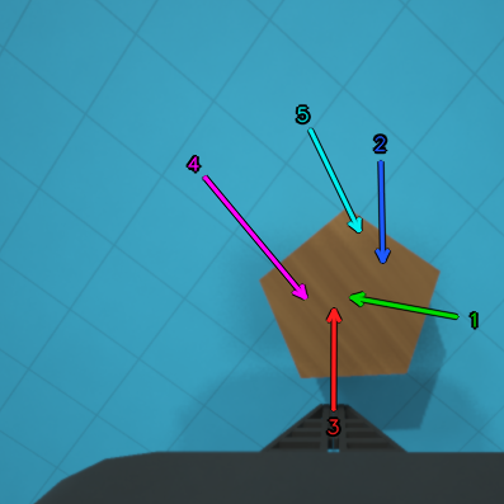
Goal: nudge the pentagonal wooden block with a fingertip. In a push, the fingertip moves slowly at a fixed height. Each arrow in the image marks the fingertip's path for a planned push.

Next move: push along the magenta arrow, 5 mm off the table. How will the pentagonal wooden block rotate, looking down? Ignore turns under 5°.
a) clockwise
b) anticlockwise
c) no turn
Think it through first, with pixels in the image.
The push goes from (205, 177) to (304, 297).
In the image, it goes mostly down.
The center of mass is at (348, 297). Projected to the push's height, it's at (347, 293).
The push's line passes left of the center of mass.
Pushing down, left of the center of mass, turns it counterclockwise.
Answer: b
